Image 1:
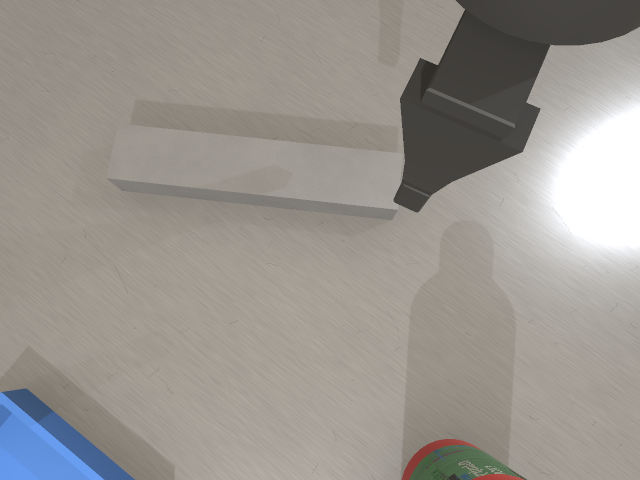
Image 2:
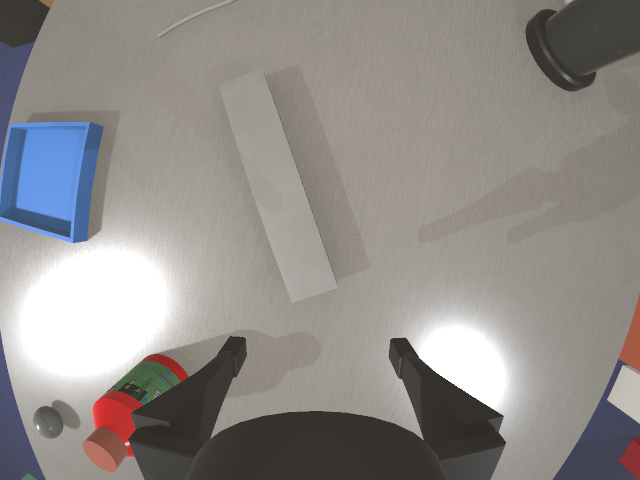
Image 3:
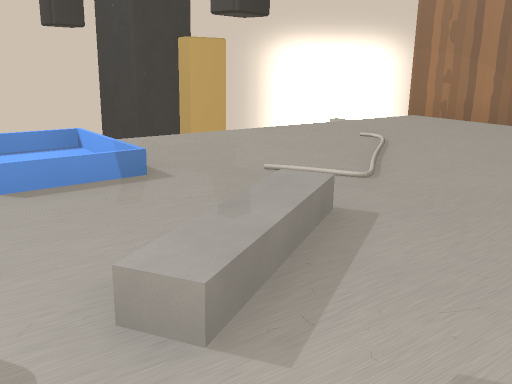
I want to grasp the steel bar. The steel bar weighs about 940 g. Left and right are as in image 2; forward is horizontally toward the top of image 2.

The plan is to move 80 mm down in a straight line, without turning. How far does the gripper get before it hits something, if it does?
All the way
